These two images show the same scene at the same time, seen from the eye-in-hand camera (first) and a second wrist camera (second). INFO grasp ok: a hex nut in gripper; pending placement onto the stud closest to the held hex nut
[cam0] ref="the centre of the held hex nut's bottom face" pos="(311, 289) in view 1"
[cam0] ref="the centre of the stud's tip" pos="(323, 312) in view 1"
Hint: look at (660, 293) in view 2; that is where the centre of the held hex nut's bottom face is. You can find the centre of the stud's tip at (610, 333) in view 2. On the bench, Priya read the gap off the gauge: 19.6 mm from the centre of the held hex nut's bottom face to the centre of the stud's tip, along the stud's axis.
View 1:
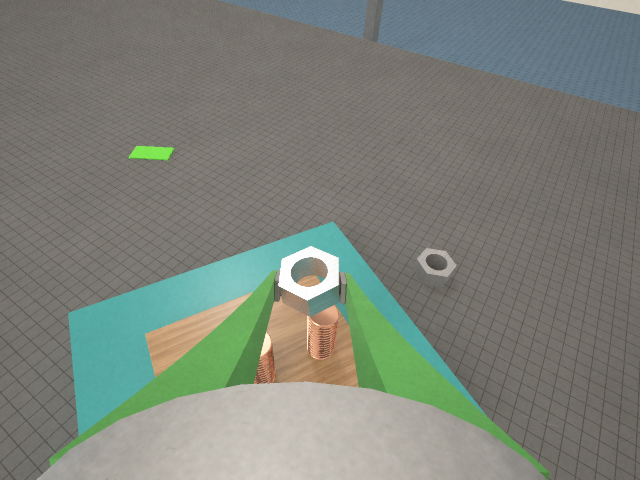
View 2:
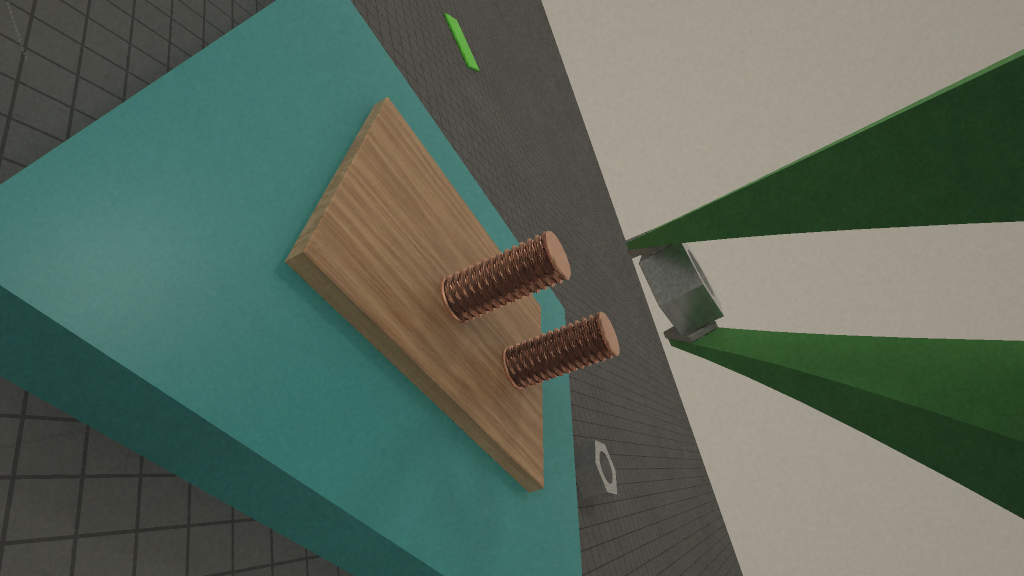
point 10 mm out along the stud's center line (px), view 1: (324, 301)
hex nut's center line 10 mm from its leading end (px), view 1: (309, 276)
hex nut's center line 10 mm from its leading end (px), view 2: (690, 278)
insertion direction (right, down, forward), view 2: [-0.86, 0.37, 0.35]
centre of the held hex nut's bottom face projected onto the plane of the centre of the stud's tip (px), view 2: (602, 315)
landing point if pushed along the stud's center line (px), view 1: (310, 312)
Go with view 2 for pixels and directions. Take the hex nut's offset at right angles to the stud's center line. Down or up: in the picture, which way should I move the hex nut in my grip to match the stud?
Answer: down
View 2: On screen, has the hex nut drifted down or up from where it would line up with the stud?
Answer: Up
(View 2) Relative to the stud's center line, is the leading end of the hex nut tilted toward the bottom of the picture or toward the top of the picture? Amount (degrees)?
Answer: down, 6°
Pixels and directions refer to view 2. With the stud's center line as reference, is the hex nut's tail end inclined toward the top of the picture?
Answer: yes
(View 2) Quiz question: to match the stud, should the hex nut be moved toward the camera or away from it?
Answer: Away from it
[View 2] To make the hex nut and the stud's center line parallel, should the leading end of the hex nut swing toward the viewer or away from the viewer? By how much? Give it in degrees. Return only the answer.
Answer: toward, 3°
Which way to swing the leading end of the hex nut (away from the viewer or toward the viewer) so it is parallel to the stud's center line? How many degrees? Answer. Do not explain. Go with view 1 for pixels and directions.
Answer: toward, 1°
